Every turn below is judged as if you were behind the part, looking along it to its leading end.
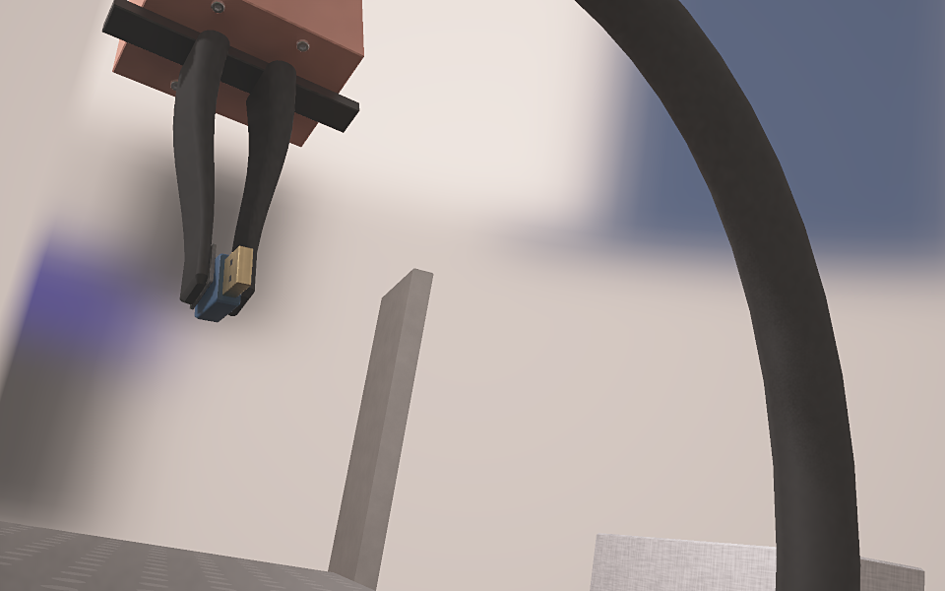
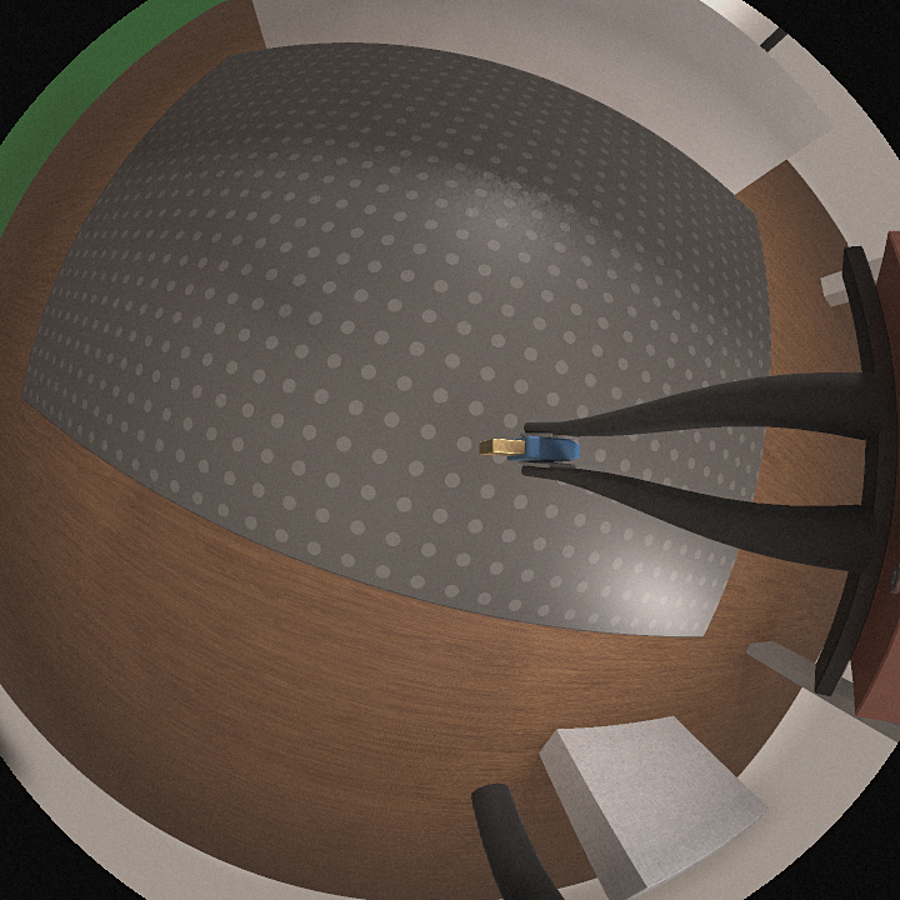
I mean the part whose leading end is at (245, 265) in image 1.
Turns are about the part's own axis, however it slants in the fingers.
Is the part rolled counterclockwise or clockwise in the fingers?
Clockwise
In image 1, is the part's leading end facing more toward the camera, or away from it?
Toward
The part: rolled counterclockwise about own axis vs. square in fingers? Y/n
No
